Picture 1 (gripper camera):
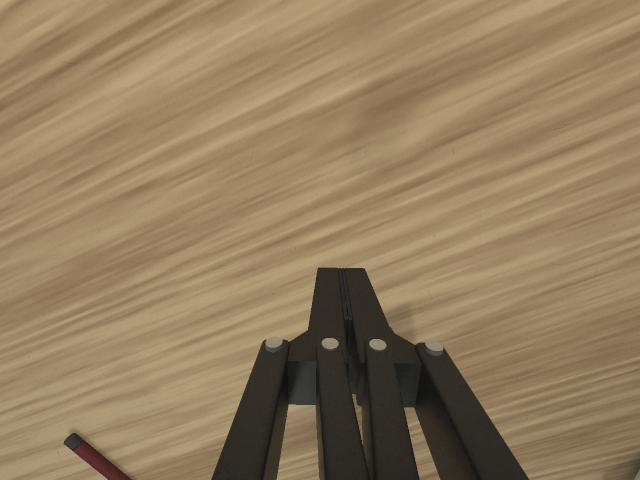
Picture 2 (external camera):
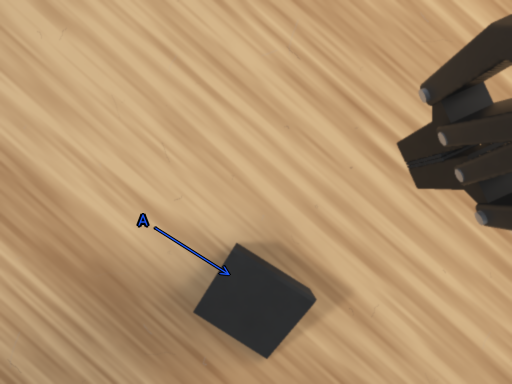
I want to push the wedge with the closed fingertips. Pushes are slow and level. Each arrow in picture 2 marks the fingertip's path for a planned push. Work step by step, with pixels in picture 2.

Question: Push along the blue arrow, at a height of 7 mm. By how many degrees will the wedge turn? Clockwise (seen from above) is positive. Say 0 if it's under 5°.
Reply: Center of mass: (257, 293)
Path: (155, 228) to (228, 274)
The line of the push goes through the center of mass.
That leaves almost no lever to turn it.
Answer: 0
